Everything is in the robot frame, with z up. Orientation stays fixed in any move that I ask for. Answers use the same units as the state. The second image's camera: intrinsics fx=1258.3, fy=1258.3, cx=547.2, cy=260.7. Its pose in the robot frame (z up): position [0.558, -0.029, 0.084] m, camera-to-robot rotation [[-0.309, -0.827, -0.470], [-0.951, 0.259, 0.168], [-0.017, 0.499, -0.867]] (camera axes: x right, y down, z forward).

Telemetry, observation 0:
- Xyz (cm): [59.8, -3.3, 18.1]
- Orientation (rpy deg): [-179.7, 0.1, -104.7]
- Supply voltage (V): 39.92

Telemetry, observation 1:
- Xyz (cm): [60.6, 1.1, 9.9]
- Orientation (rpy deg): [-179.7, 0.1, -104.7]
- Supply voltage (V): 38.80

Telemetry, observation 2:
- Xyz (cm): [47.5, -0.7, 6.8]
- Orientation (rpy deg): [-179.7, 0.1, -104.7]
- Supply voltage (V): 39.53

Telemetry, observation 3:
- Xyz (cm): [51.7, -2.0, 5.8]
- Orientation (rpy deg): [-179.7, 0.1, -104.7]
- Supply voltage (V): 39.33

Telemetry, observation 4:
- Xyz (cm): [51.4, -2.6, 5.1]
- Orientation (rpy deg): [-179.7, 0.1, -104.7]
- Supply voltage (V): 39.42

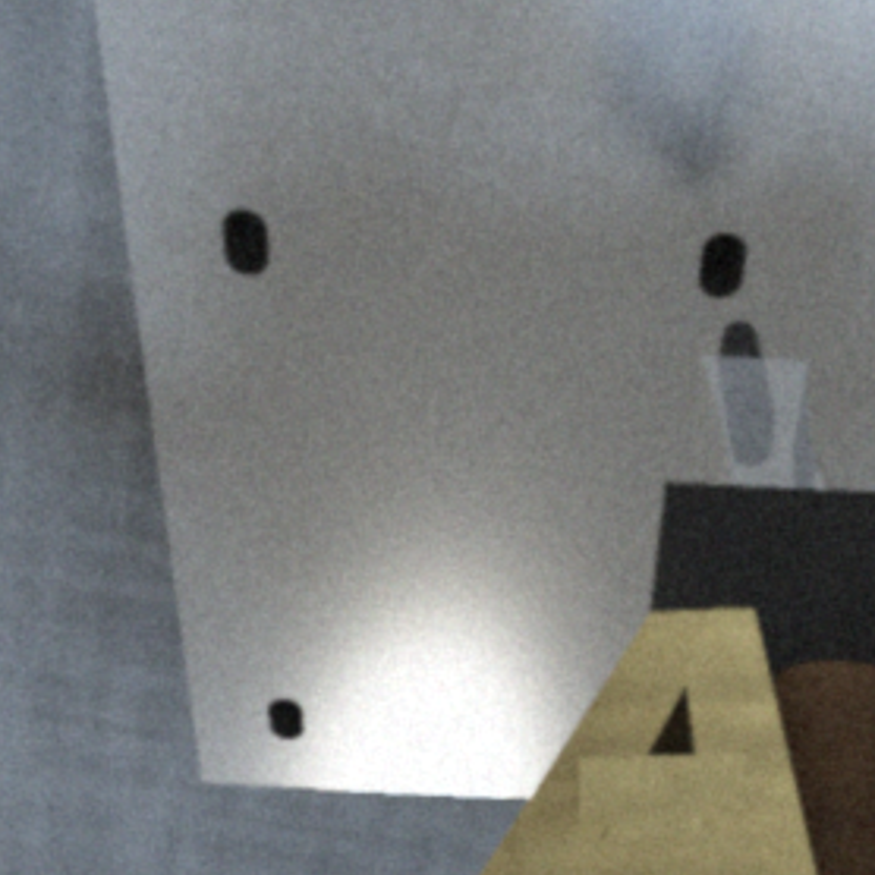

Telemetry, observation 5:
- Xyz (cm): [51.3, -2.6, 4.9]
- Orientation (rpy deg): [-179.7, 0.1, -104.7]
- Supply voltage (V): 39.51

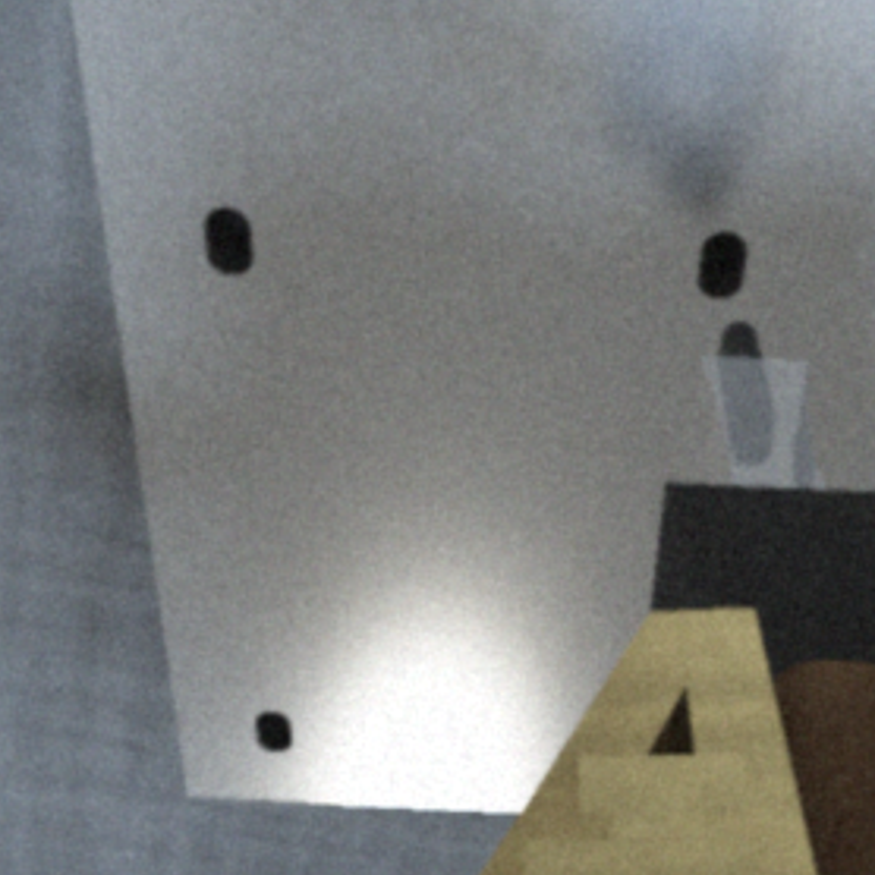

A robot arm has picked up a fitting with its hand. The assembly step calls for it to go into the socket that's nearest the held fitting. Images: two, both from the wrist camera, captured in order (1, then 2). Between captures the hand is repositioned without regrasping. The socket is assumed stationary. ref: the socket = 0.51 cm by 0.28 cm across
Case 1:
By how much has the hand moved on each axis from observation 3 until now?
[-0.4, -0.6, -0.9]

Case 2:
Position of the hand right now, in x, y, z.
[51.3, -2.6, 4.9]
